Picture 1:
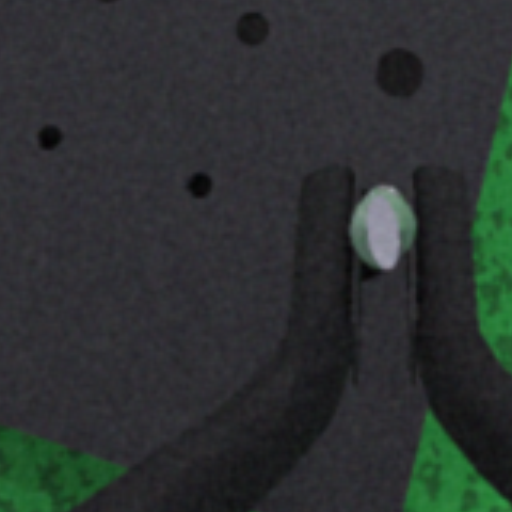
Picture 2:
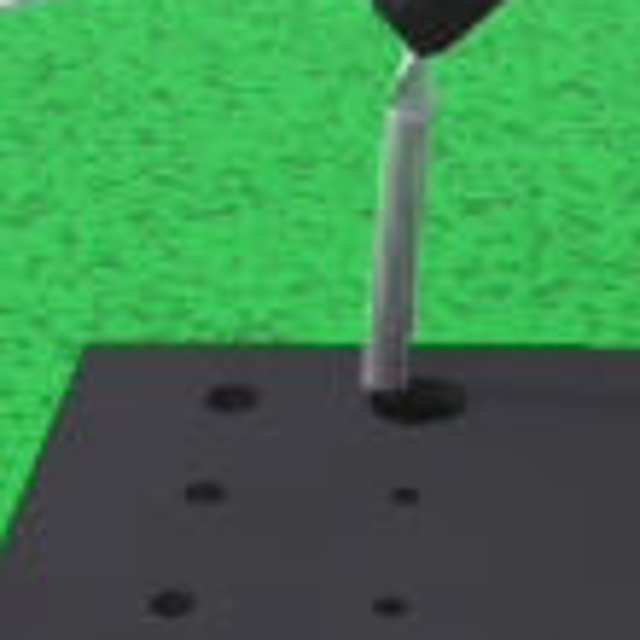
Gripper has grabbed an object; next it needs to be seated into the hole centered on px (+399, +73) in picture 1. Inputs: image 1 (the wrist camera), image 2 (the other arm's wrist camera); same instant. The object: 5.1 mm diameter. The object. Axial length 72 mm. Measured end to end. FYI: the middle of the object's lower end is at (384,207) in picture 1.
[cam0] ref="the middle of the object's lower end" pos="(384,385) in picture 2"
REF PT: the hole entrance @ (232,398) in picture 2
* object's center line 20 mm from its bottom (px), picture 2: (399,216)

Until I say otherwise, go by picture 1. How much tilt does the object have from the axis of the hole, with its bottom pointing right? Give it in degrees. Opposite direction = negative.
0
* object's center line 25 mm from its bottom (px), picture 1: (383,213)
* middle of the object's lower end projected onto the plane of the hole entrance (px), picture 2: (384,388)
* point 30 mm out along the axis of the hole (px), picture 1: (402,22)
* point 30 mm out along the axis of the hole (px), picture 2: (216,142)

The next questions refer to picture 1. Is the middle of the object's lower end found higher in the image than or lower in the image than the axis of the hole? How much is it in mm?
lower, 16.6 mm

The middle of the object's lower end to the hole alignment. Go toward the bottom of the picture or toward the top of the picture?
up

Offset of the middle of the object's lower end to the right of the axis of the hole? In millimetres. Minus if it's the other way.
-2.1

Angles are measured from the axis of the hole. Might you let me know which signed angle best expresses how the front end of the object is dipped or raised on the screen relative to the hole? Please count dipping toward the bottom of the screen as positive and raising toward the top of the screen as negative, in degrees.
-6°
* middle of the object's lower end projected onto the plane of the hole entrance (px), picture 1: (384,207)

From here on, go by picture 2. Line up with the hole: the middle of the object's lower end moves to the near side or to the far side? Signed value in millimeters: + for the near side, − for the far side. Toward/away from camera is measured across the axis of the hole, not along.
0.5
